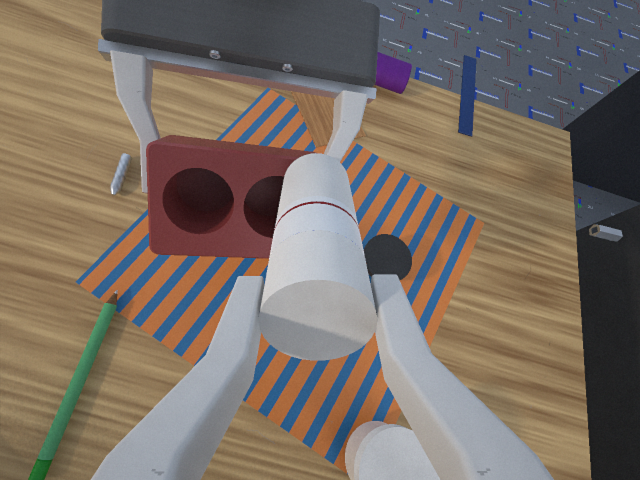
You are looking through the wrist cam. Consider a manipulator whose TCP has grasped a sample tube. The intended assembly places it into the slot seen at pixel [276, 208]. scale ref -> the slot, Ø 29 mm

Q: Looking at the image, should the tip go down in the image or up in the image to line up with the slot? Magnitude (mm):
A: 11.1 mm down
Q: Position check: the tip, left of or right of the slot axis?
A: Right
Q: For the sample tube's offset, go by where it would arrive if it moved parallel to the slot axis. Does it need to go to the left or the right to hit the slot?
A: left
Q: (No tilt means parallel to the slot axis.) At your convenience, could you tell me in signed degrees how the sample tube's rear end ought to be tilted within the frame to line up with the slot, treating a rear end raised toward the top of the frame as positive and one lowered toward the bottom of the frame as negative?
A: +13°
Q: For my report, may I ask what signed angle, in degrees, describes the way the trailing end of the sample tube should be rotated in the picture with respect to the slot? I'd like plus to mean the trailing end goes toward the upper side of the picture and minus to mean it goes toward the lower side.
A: +13°
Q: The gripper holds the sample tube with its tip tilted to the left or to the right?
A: The tip is tilted to the right.
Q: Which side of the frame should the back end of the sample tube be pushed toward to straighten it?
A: Right
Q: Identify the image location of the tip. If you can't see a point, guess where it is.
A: (316, 183)
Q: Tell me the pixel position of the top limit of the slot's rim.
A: (275, 175)
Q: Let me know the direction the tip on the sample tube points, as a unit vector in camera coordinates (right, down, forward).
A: [0.01, -0.57, 0.82]
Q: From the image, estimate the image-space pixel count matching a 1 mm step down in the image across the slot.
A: 2.2
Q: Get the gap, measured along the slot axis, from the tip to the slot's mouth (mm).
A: 4.8
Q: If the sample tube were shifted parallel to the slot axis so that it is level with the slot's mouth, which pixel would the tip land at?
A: (313, 181)
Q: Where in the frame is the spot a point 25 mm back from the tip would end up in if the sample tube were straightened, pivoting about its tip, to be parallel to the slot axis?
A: (331, 198)
